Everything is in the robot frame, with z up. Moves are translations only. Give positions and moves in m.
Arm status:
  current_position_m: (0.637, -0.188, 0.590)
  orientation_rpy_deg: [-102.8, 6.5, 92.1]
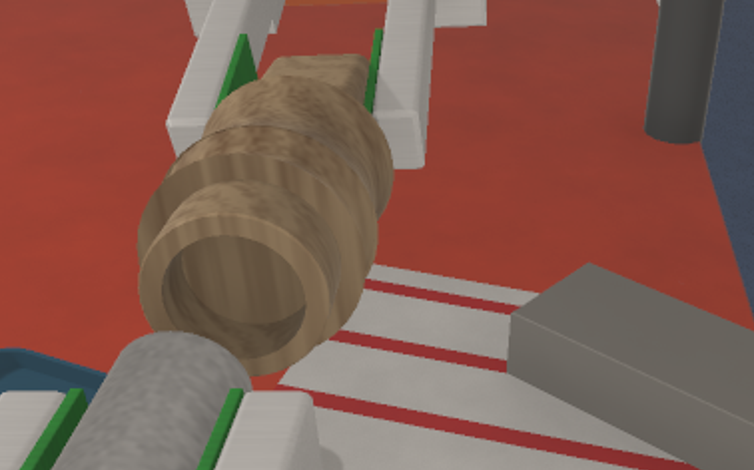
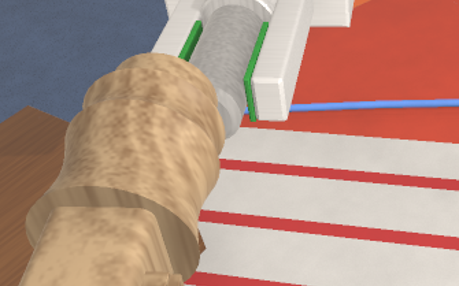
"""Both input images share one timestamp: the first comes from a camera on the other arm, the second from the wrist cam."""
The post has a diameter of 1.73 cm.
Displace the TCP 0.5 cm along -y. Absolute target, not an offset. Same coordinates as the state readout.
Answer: (0.637, -0.193, 0.590)
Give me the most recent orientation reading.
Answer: [-102.8, 6.5, 92.1]
